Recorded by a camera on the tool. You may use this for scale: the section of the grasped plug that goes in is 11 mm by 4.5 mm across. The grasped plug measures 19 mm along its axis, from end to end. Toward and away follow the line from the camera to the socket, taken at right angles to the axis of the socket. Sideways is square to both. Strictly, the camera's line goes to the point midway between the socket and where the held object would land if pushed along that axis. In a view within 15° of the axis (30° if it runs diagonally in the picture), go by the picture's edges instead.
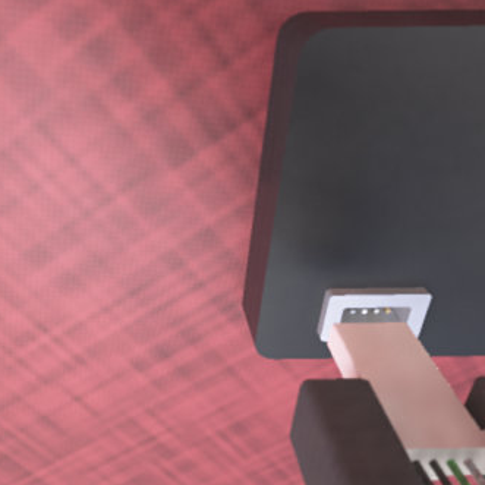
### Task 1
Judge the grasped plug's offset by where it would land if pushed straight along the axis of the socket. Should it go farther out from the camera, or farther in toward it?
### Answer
Farther out from the camera, 8.1 mm.
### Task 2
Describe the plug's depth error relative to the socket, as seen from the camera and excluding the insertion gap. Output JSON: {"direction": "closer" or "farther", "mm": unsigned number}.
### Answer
{"direction": "closer", "mm": 8.1}
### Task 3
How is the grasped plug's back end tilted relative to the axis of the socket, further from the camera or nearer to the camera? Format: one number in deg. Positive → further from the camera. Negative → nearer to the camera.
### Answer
0
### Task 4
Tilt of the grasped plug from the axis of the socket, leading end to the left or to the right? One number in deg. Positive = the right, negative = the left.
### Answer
0
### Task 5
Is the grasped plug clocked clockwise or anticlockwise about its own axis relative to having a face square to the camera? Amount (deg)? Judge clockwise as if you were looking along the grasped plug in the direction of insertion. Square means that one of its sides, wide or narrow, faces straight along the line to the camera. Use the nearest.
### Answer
32° clockwise
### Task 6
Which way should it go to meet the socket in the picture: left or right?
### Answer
Right
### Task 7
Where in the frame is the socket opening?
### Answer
(374, 318)
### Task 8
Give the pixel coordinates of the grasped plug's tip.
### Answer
(365, 332)
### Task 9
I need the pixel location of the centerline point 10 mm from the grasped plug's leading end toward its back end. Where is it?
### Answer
(400, 392)
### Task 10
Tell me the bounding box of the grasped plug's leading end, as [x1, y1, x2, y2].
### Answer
[326, 320, 406, 344]
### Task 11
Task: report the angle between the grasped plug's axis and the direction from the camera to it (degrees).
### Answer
52
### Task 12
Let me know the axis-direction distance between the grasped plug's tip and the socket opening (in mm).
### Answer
8.2
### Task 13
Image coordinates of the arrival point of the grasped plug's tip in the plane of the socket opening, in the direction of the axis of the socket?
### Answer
(343, 293)
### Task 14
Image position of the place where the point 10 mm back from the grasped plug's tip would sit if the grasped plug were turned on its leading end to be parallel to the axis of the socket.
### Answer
(400, 392)
